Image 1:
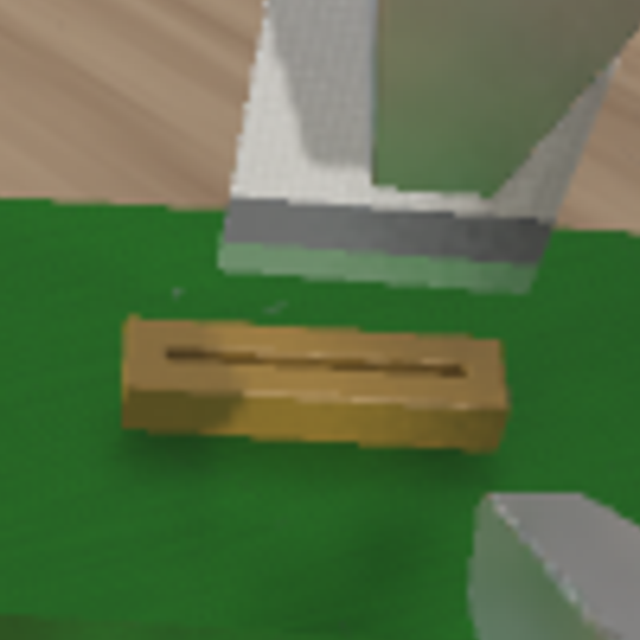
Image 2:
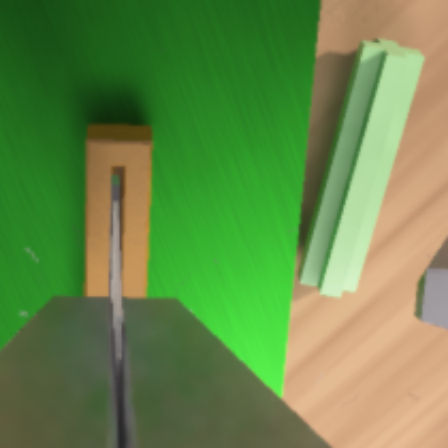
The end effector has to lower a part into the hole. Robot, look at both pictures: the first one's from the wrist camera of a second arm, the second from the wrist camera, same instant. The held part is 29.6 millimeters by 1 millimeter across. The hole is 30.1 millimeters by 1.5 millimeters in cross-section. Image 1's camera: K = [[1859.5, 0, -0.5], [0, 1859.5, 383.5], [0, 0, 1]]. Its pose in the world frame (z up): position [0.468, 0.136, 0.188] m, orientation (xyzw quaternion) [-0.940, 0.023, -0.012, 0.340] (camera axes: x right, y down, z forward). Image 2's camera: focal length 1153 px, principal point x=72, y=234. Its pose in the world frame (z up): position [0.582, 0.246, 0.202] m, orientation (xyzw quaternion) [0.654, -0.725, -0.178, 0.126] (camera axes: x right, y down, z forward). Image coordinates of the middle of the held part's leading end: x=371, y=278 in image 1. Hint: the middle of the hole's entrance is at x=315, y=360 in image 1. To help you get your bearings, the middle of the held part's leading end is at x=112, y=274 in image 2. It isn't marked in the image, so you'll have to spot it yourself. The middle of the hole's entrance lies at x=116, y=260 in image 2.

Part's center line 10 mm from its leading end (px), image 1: x=393, y=205
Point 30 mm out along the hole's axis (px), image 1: x=362, y=139
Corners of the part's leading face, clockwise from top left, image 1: x=219, y=262, x=523, y=285, x=525, y=293, x=219, y=270
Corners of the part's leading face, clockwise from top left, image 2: x=111, y=176, x=118, y=176, x=113, y=365, x=106, y=365
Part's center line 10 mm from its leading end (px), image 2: x=113, y=306
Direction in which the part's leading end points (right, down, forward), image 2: [0.02, -0.39, 0.92]
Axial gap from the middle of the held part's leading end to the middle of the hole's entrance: 12 mm
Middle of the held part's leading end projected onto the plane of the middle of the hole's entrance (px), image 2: x=114, y=237
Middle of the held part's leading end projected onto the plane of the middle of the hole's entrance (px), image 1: x=352, y=359

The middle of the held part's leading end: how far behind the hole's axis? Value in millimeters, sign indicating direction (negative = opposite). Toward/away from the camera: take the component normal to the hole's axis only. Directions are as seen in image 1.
1

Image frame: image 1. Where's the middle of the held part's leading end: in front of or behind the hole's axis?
Behind

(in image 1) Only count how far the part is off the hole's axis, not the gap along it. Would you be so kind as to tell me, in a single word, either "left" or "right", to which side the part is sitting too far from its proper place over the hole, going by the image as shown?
right

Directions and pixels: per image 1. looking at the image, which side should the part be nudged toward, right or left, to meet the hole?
left

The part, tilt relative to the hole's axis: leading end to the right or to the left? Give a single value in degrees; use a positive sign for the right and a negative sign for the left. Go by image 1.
-2.0
